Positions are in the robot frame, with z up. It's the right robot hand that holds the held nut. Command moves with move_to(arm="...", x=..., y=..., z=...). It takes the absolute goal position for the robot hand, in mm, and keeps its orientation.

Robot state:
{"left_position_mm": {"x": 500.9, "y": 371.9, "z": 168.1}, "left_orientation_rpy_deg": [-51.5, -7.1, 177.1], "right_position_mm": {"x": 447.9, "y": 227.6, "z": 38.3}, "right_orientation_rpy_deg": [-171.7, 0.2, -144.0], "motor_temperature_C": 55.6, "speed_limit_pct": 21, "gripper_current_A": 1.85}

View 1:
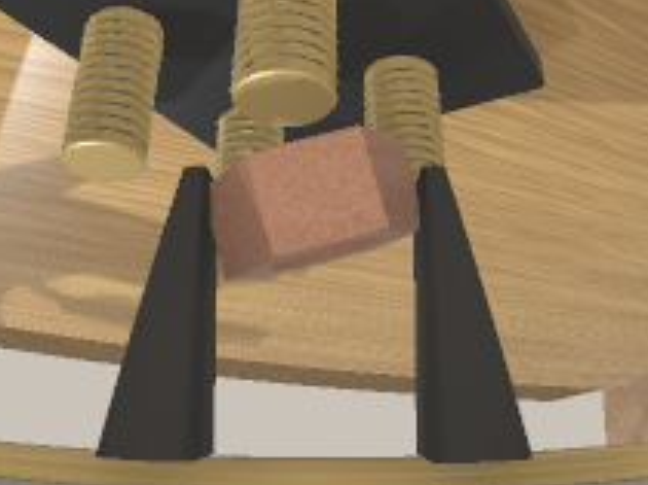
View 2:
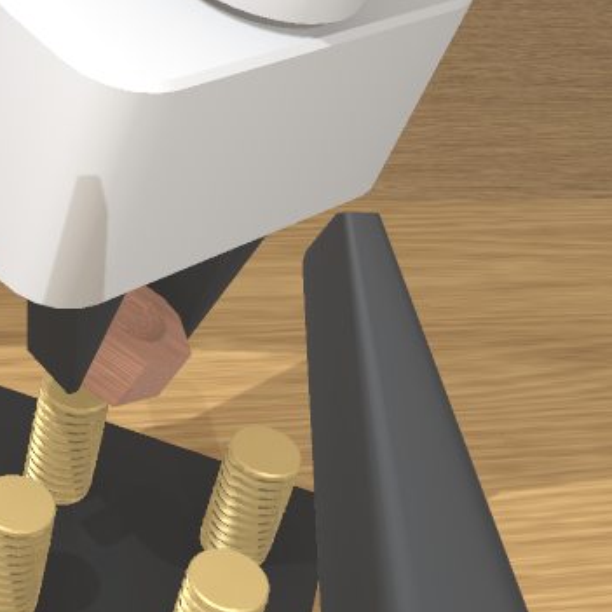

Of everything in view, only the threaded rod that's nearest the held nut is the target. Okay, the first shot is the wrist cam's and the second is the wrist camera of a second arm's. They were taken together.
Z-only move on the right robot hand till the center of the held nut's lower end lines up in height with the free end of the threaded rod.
move_to(arm="right", x=447.9, y=227.6, z=27.5)

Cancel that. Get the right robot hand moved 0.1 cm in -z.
move_to(arm="right", x=447.9, y=227.6, z=37.3)
